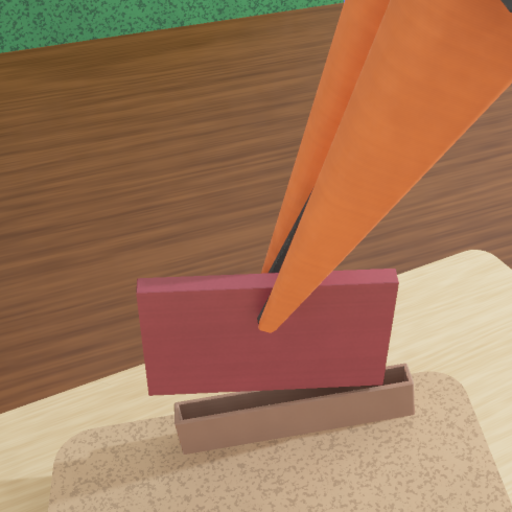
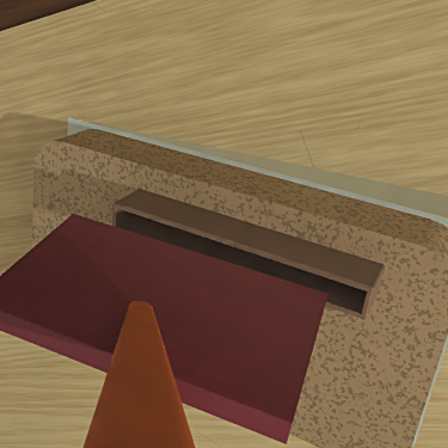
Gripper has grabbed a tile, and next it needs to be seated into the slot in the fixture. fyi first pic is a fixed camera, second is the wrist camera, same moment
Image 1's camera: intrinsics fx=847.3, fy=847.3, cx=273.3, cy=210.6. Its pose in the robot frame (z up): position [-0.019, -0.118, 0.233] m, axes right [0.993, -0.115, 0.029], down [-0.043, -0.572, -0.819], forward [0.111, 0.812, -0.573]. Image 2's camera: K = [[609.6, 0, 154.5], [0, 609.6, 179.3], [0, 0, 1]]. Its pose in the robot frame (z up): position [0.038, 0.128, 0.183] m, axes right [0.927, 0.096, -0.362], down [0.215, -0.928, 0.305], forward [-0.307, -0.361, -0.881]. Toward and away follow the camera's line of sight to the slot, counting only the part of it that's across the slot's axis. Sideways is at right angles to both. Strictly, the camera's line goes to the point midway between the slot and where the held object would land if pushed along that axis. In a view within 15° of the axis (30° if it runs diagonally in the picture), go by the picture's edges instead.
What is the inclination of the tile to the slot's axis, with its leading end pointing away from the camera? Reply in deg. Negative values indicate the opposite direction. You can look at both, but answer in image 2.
0.0
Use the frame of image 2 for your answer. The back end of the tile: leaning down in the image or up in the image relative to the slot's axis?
Down
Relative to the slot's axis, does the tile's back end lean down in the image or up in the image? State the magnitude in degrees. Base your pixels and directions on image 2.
9.0 degrees down
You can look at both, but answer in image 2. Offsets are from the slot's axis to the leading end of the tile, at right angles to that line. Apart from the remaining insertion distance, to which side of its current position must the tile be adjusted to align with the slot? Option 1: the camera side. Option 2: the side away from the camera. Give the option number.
1
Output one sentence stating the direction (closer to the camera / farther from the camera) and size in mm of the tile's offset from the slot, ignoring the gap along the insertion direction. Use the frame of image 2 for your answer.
The tile is 5 mm farther from the camera.
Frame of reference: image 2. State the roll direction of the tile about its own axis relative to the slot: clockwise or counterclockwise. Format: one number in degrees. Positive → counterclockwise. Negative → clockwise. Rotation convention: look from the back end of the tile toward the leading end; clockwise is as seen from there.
-2.7
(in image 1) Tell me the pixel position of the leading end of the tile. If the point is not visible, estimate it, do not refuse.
[266, 383]
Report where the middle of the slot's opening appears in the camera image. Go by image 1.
[292, 392]
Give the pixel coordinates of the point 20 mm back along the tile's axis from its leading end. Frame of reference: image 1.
[267, 337]
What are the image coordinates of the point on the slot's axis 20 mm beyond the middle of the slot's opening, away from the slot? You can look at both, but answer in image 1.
[285, 344]
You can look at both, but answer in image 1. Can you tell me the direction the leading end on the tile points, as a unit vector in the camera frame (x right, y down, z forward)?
[-0.02, 0.76, 0.64]
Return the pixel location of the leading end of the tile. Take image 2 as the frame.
[190, 259]
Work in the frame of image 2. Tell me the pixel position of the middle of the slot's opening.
[227, 256]
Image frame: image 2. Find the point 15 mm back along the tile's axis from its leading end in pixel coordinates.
[168, 291]
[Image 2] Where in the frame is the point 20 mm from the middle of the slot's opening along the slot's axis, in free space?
[192, 289]
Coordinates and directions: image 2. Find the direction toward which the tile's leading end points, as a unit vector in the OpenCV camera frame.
[0.39, -0.38, 0.84]
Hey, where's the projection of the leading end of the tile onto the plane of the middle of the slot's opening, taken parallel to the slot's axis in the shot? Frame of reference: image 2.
[202, 250]
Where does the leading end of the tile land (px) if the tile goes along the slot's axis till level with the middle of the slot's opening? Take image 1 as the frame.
[269, 398]
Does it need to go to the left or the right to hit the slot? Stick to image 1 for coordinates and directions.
right
